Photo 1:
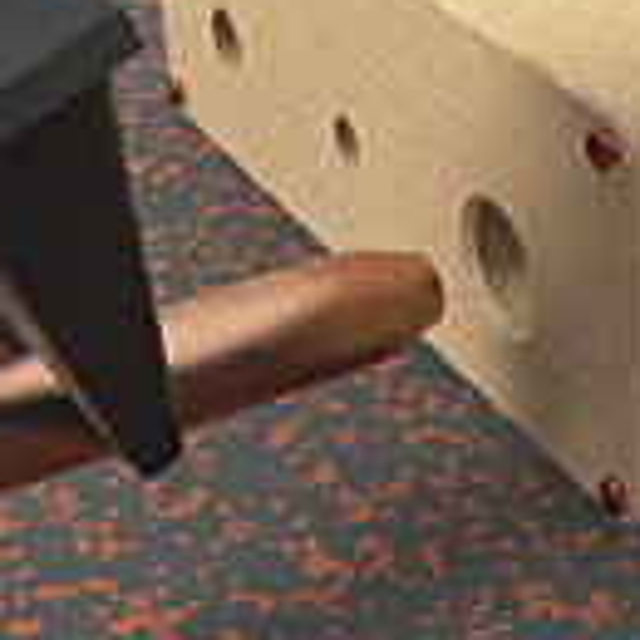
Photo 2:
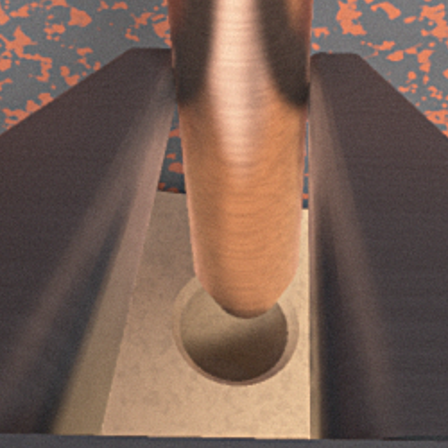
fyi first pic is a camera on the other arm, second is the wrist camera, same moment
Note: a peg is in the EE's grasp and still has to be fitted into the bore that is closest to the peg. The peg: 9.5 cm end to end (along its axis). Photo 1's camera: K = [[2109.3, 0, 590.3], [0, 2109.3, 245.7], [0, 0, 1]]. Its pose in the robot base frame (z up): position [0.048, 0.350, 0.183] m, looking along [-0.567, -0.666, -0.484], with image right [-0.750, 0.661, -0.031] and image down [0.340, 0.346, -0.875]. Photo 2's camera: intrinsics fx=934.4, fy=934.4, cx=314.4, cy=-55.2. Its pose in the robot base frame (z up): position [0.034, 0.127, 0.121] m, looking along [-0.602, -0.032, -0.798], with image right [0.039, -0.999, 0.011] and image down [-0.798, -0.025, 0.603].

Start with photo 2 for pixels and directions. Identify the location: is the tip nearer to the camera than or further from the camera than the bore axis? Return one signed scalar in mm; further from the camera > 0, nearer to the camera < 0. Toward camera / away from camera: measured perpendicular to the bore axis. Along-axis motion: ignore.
-1
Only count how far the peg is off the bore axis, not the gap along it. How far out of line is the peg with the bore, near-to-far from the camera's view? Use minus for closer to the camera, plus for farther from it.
-1 mm
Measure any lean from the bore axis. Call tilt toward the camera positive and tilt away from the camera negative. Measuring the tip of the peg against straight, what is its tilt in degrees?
-8°
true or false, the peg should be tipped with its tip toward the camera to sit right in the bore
true
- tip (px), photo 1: [421, 288]
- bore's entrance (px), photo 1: [496, 268]
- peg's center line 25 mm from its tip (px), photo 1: [277, 335]
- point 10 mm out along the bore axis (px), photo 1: [436, 287]
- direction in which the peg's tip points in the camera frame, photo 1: [0.75, -0.25, 0.62]
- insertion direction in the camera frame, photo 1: [0.85, -0.27, 0.44]
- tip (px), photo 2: [247, 285]
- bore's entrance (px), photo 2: [236, 322]
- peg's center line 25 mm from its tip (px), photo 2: [245, 205]
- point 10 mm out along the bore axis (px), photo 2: [245, 290]
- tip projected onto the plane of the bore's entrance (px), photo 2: [235, 326]
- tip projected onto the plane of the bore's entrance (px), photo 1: [496, 264]
